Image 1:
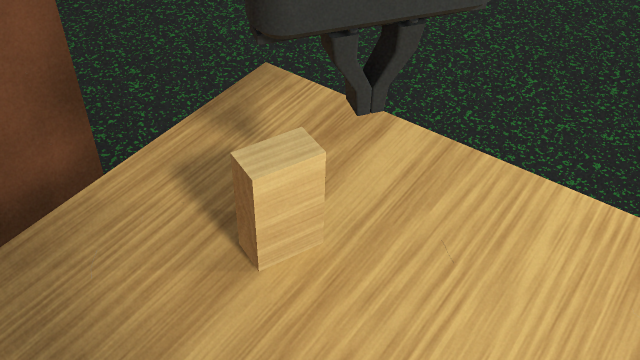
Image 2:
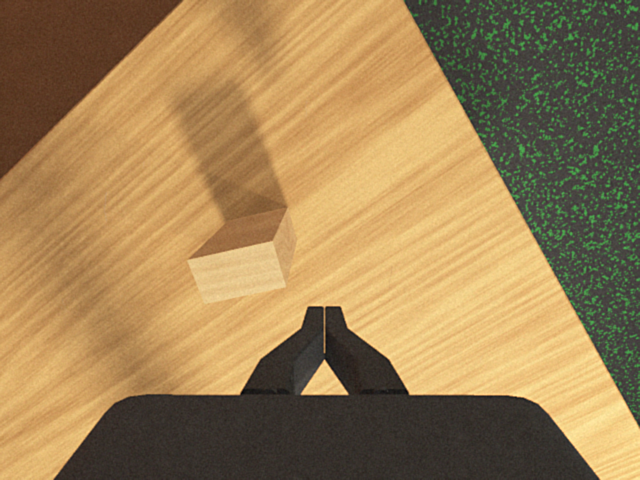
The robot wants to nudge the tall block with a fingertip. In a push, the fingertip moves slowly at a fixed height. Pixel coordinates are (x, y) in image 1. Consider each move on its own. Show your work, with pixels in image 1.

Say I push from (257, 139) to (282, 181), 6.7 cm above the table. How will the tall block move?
Center of mass: (279, 200)
The push is 6.7 cm up, and the edge of the base is 1.5 cm past the center of mass.
Tipping takes table friction over about 0.2, and most tables have more.
Answer: It starts to tip over.

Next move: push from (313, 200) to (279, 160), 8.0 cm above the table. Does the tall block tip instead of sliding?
Center of mass: (279, 200)
The push is 8.0 cm up, and the edge of the base is 1.5 cm past the center of mass.
Tipping takes table friction over about 0.2, and most tables have more.
Answer: Yes
